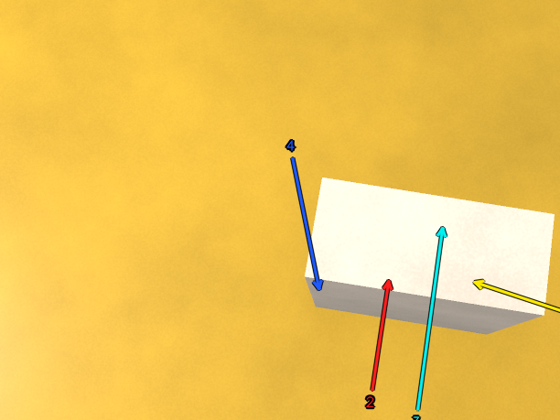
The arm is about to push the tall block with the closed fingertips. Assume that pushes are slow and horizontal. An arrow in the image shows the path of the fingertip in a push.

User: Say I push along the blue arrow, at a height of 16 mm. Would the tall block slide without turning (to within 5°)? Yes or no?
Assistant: No
